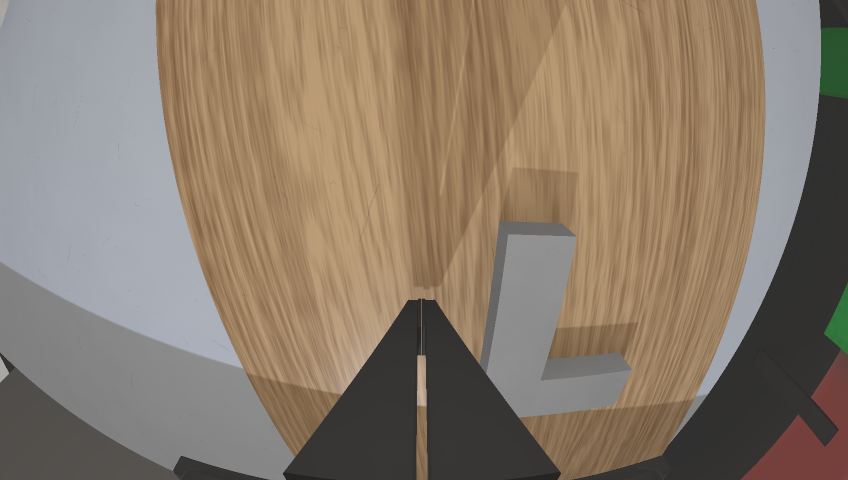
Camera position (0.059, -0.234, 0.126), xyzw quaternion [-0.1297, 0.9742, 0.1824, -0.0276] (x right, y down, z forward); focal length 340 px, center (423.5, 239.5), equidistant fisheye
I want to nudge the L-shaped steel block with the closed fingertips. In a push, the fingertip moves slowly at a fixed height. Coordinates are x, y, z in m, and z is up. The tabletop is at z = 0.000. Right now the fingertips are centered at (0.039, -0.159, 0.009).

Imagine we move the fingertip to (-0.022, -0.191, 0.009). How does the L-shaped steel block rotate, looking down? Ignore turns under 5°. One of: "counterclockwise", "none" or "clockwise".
clockwise

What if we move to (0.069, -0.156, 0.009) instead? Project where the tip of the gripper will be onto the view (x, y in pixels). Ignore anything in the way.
(347, 301)

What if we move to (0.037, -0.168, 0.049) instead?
(434, 362)

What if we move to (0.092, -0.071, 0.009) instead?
(288, 412)

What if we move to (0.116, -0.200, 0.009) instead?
(252, 173)

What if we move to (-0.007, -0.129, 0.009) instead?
(495, 381)
